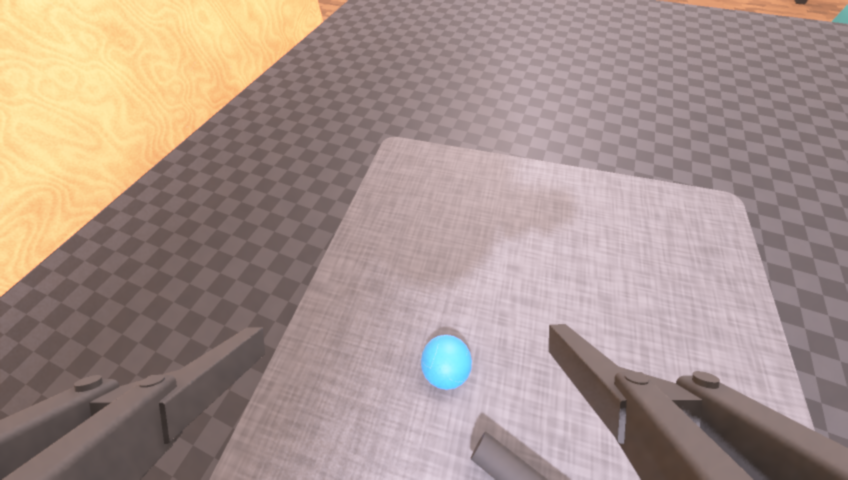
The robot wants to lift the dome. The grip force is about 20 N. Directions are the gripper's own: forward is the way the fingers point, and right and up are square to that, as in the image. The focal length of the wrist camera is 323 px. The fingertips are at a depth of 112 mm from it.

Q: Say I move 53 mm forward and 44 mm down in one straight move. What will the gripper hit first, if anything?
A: Nothing

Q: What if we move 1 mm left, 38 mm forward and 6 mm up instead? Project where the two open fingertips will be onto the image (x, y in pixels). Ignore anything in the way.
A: (302, 291) and (516, 289)

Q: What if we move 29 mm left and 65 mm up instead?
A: (159, 153) and (462, 146)

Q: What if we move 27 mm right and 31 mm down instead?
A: (344, 421) and (623, 420)

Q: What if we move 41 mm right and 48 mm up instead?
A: (376, 201) and (682, 194)

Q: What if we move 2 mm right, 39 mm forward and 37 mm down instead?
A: (316, 379) and (522, 378)

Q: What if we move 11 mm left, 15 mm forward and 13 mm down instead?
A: (259, 355) and (507, 353)

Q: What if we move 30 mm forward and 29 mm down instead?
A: (303, 372) and (522, 371)
